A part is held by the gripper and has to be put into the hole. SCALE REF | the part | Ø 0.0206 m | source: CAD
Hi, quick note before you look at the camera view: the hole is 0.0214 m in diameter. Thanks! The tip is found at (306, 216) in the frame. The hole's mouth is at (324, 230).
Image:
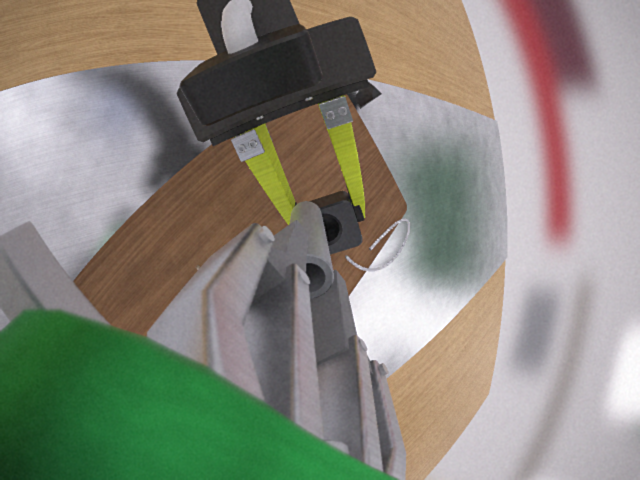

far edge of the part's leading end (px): (304, 230)
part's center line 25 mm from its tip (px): (306, 228)
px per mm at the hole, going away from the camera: 1.3
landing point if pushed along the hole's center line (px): (307, 210)
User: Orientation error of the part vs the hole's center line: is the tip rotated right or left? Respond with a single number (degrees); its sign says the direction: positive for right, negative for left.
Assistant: -4.5
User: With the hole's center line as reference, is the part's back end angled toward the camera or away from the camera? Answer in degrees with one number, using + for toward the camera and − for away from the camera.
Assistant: 2.4
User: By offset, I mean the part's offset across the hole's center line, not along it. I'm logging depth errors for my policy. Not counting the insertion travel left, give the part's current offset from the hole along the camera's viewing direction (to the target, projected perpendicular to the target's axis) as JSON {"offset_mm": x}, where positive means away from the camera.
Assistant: {"offset_mm": -13}
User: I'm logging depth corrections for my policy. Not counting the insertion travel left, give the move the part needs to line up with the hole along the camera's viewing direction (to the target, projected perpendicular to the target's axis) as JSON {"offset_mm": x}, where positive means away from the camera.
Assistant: {"offset_mm": 13}
